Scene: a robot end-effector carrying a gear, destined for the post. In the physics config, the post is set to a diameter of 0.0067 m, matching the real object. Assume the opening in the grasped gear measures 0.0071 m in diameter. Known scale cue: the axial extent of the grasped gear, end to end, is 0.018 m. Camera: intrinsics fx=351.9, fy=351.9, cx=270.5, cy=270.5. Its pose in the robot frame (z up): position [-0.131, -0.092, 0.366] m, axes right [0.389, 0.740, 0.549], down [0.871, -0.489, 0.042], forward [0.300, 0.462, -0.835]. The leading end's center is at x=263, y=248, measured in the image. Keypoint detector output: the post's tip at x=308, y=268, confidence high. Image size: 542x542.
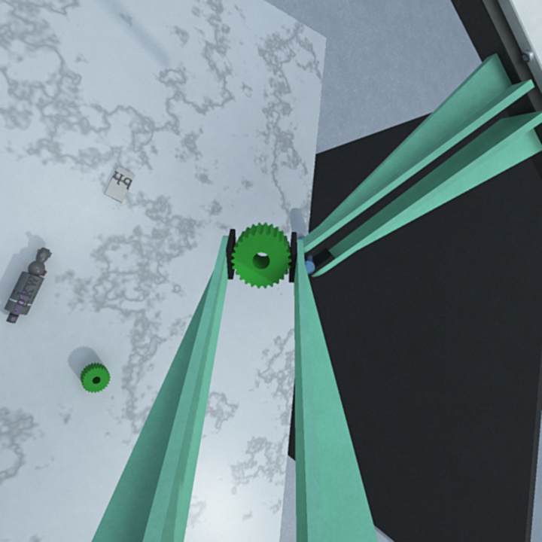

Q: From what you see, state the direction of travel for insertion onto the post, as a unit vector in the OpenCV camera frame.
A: [0.02, -0.34, 0.94]
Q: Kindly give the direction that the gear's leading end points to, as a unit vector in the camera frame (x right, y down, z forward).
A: [0.02, -0.34, 0.94]
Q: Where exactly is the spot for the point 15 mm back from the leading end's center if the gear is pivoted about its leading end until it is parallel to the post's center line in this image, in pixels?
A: x=261, y=258
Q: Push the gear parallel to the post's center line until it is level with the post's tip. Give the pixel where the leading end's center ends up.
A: x=263, y=245
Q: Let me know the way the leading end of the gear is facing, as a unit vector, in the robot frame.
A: [0.00, 0.62, -0.79]
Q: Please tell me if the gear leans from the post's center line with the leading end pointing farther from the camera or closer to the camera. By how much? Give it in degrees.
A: 0°
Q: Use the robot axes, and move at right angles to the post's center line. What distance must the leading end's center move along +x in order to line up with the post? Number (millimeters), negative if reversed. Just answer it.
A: 18.4
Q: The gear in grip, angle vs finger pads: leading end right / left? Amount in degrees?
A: 0°
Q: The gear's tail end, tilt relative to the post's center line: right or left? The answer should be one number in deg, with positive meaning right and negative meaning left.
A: 0
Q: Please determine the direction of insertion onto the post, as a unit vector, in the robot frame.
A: [0.00, 0.62, -0.79]
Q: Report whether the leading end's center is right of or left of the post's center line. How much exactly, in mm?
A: left, 20.2 mm
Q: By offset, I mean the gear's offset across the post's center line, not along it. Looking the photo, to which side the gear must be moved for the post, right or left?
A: Right
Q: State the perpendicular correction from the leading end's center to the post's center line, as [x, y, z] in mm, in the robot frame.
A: [18.4, 11.8, 9.3]
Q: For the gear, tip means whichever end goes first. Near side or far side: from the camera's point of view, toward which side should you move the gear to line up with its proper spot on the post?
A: Far side
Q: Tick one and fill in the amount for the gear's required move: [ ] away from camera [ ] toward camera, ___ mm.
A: Away from camera, 12.4 mm
